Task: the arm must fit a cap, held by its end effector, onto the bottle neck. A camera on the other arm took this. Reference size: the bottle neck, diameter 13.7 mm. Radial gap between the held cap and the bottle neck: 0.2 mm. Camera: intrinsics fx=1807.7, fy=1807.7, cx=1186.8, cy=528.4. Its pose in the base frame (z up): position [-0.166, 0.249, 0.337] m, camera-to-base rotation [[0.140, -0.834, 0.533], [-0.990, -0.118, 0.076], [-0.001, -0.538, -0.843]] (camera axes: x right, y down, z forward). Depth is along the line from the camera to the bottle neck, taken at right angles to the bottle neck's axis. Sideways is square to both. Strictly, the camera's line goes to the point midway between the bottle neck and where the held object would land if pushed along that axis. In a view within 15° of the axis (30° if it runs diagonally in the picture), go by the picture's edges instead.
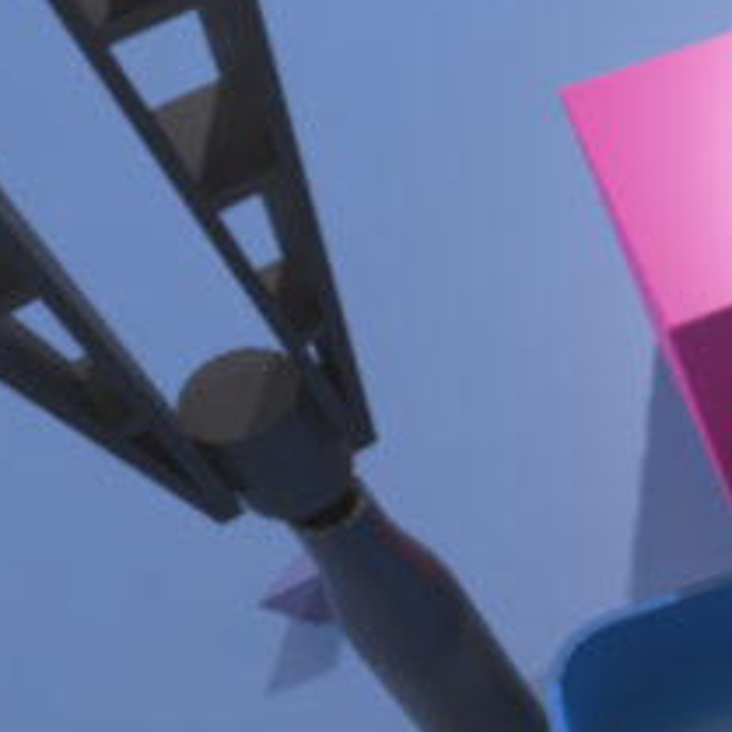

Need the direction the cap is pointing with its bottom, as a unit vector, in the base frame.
[0.00, 0.00, -1.00]
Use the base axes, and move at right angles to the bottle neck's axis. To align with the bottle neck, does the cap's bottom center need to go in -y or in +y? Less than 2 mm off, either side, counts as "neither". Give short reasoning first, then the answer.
Move right ≈ 0.8 mm, along [0.76, -0.65, 0.00]
Move away from the camera ≈ -0.5 mm, along [0.65, 0.76, 0.00]
y: 0.8 × -0.65 + -0.5 × 0.76 = -0.9 mm
Answer: neither
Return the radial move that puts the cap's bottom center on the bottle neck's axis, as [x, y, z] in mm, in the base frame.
[0.2, -0.9, 0.0]
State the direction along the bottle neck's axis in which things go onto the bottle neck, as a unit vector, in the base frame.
[0.00, 0.00, -1.00]
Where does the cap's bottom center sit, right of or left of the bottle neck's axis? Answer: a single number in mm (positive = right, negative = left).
-0.8
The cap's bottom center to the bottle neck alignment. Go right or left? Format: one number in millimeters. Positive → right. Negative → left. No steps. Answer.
0.8
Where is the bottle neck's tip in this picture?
[323, 500]
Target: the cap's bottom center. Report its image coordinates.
[297, 473]
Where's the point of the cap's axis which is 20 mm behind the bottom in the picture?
[242, 399]
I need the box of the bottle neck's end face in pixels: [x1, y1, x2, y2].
[280, 466, 365, 535]
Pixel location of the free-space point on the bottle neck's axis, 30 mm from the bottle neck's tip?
[242, 390]
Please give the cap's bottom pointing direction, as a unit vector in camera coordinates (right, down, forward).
[0.00, 0.54, 0.84]
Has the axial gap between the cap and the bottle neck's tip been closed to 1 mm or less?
No
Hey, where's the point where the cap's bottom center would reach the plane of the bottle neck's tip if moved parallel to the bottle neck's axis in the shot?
[317, 500]
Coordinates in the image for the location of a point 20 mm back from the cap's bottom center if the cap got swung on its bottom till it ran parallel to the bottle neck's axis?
[242, 399]
